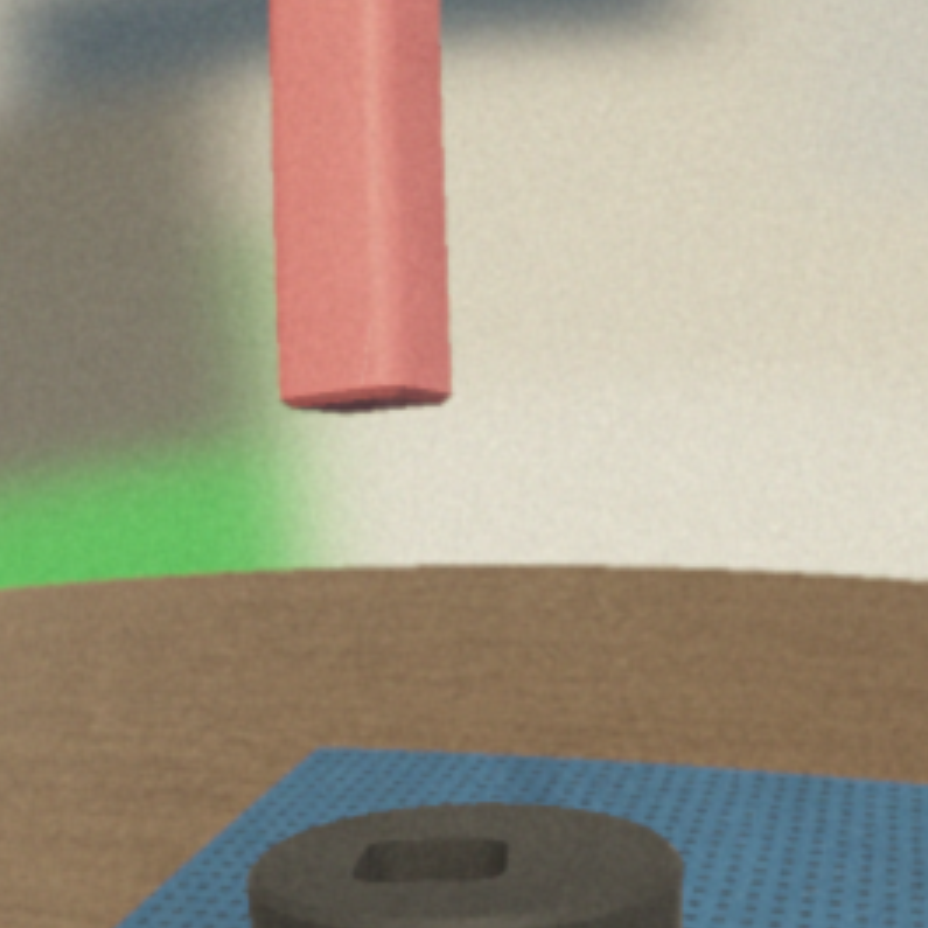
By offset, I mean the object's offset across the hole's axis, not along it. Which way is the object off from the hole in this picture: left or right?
left
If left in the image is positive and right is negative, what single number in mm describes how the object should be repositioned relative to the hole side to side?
-4.6 mm
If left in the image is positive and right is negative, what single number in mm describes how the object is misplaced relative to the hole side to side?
+4.6 mm
